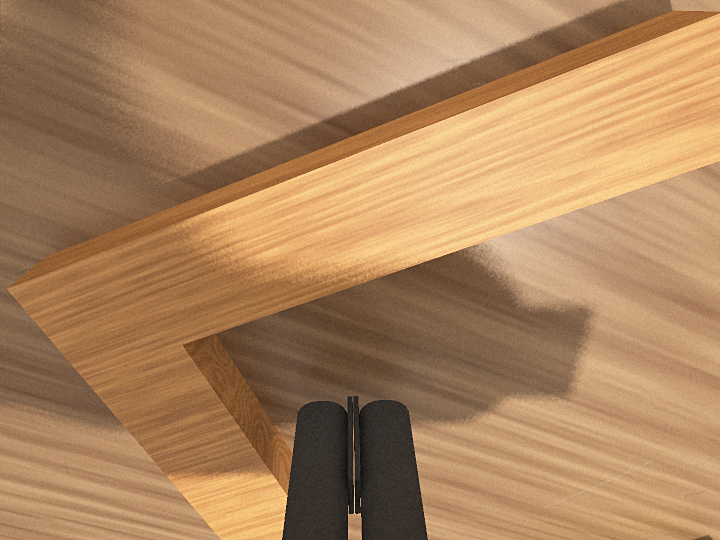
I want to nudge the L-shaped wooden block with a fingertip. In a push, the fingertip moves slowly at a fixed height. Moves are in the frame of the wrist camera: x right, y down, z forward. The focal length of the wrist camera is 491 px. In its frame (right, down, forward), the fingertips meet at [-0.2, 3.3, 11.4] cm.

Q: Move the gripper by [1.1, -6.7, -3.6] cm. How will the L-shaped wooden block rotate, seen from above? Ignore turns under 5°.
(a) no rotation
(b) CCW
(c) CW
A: b
